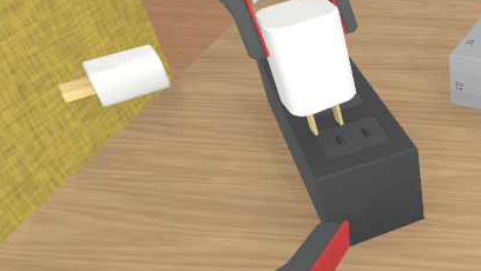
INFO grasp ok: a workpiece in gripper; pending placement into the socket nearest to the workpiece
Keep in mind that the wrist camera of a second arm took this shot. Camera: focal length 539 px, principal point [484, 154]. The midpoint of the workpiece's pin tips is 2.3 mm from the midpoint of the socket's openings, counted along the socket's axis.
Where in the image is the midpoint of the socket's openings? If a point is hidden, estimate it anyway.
[352, 135]
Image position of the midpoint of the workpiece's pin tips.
[327, 127]
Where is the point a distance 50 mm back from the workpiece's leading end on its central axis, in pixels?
[301, 31]
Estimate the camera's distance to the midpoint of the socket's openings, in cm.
26.2 cm
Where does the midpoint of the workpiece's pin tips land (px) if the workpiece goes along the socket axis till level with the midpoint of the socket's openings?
[328, 131]
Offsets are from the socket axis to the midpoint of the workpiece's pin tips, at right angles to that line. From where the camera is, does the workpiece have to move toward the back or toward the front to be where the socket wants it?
front
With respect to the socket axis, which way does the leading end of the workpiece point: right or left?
right
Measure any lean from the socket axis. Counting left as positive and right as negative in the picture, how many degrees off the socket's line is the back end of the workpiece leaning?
2°
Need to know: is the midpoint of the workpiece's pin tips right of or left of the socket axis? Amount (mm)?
left, 10.4 mm
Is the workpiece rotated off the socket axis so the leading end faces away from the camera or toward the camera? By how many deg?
0 deg
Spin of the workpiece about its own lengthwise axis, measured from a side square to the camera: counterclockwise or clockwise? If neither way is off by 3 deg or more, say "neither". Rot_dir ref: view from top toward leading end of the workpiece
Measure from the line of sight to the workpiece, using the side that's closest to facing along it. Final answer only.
counterclockwise
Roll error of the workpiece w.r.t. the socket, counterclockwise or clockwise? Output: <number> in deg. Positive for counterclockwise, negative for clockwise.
7
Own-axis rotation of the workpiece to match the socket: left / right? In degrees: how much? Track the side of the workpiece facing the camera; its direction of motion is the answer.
left, 7 deg
